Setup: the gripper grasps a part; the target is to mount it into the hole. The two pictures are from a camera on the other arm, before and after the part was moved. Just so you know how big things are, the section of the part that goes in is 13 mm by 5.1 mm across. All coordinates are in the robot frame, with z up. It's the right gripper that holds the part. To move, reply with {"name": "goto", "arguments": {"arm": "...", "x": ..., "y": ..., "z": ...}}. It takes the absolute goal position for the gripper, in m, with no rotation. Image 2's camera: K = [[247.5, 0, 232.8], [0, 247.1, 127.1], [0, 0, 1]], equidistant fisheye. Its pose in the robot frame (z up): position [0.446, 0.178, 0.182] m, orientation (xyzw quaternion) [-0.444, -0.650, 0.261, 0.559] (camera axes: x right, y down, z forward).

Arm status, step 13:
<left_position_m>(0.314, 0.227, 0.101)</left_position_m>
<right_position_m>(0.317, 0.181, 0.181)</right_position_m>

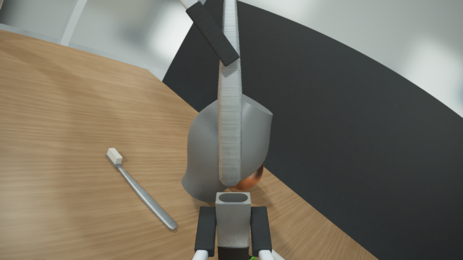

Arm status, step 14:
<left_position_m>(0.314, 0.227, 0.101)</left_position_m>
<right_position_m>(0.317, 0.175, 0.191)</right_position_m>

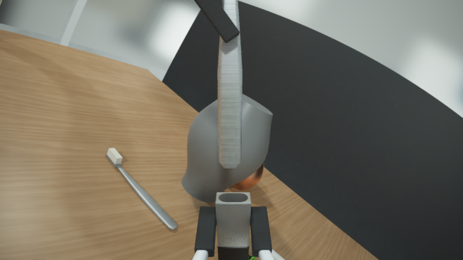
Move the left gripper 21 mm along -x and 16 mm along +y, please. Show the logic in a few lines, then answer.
Now at (0.314, 0.227, 0.101)
Move by (-0.021, 0.016, 0.000)
x: 0.314 - 0.021 = 0.293
y: 0.227 + 0.016 = 0.243
z: 0.101 + 0.000 = 0.101
Final answer: {"name": "goto", "arguments": {"arm": "left", "x": 0.293, "y": 0.243, "z": 0.101}}
